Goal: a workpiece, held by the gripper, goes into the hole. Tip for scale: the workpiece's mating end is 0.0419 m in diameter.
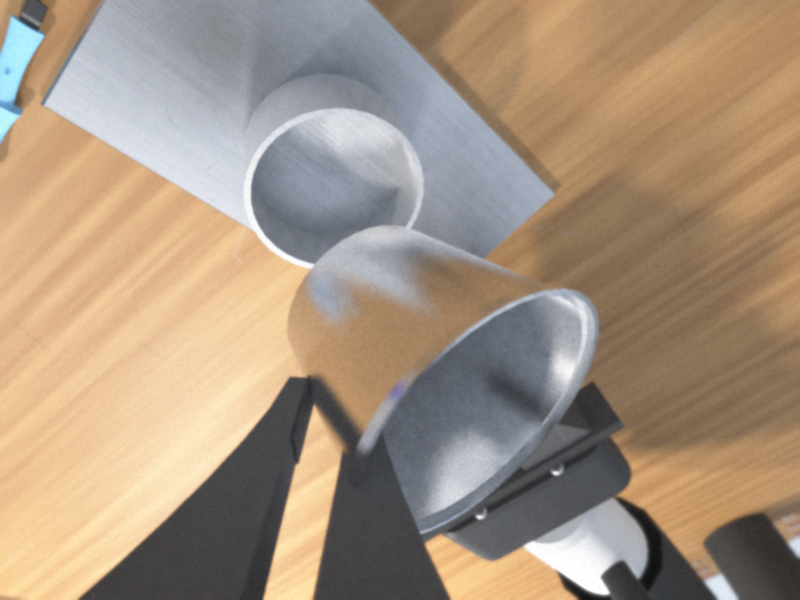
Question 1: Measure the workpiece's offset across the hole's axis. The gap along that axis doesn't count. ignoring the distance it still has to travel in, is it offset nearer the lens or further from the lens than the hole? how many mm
further from the lens, 12.4 mm
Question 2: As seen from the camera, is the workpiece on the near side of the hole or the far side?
far
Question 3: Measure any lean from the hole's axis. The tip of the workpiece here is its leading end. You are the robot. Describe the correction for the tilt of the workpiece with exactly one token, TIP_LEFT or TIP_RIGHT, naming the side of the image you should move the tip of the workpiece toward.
TIP_RIGHT
